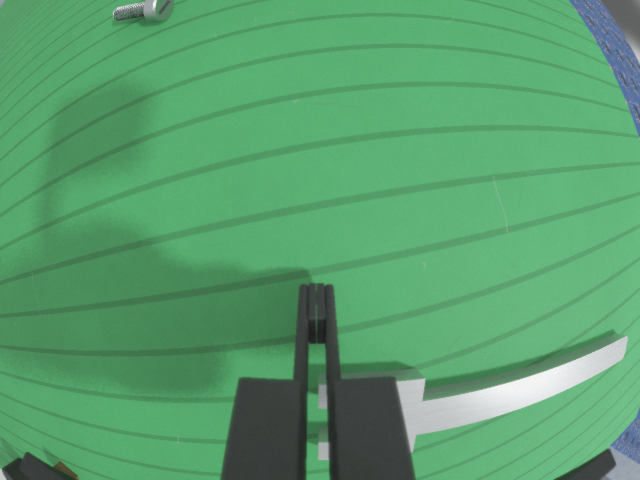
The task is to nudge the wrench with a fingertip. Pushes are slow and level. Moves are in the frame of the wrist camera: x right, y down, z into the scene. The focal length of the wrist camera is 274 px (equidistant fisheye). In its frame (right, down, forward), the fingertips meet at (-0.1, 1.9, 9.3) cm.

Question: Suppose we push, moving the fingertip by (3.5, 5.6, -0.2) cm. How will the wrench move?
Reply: It slides, and turns counterclockwise by about 15° (seen from above).
